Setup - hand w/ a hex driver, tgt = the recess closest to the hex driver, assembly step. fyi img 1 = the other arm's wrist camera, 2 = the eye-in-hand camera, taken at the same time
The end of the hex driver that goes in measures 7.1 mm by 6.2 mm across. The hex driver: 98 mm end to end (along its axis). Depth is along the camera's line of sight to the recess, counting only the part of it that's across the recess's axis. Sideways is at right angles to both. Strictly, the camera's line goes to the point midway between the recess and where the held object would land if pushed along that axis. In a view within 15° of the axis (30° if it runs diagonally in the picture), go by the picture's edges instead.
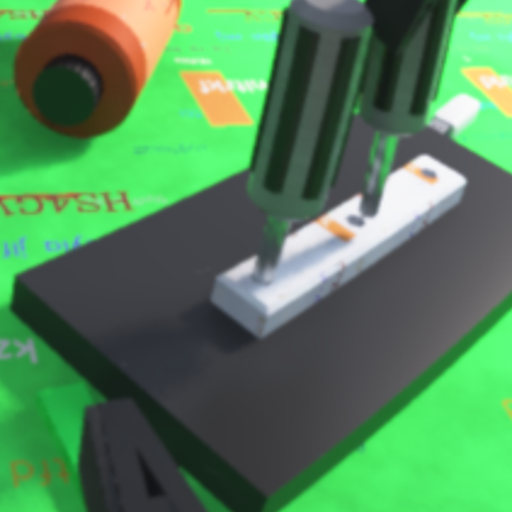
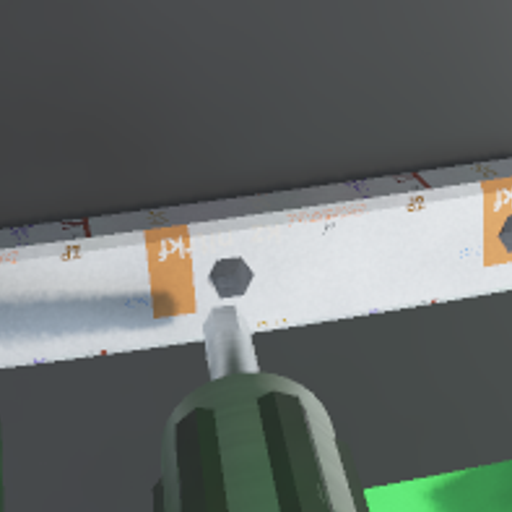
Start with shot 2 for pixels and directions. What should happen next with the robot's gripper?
Swing the hex driver's tail end 5° right, pivoting on its tip. Shift the hex driver 4 mm right and 4 mm towards the camera. Then push it straight in.
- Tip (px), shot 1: [367, 213]
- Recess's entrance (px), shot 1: [355, 220]
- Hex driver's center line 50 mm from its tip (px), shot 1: [400, 79]
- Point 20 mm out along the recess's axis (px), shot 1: [371, 169]
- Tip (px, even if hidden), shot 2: [224, 322]
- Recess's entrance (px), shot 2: [230, 277]
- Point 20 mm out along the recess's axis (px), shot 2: [254, 331]
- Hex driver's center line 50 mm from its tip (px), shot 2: [256, 499]
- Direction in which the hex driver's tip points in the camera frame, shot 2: [-0.04, -0.27, 0.96]
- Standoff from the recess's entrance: 7 mm
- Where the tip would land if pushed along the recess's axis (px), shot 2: [217, 305]
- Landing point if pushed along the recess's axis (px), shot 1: [362, 230]
